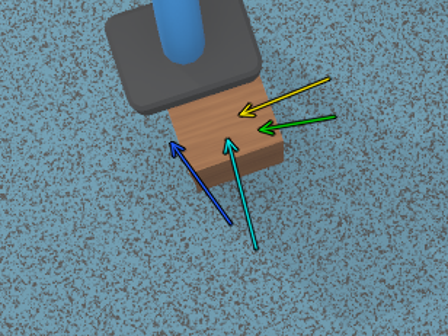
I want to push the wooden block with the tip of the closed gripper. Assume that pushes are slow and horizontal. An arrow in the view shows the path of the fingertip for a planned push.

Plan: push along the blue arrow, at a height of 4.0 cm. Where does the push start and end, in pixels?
From [230, 223] to [171, 143]

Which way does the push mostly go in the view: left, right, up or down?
up

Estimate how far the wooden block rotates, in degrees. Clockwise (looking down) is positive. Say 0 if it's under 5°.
35
